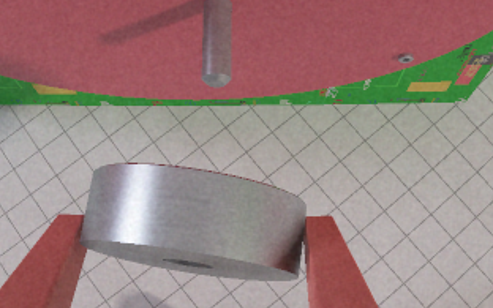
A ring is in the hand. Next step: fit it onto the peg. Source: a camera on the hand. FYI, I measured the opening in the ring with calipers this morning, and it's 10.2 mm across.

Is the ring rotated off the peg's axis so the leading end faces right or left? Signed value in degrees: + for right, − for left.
7.9

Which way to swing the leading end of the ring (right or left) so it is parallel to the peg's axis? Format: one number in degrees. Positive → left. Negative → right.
7.9

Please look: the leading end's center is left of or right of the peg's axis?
Left

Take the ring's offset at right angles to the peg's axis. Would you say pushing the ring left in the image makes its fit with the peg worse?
Yes

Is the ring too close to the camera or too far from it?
Too far

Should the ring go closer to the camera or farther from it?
Closer

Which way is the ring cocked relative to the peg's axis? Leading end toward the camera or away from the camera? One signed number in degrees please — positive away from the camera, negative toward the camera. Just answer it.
-0.9

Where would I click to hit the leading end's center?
(199, 193)

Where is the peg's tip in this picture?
(216, 84)

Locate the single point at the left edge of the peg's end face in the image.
(207, 84)

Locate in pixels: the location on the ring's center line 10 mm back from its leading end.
(191, 241)

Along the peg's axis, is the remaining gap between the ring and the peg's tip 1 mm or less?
No

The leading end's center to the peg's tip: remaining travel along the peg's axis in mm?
22 mm

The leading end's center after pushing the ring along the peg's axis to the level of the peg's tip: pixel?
(201, 90)
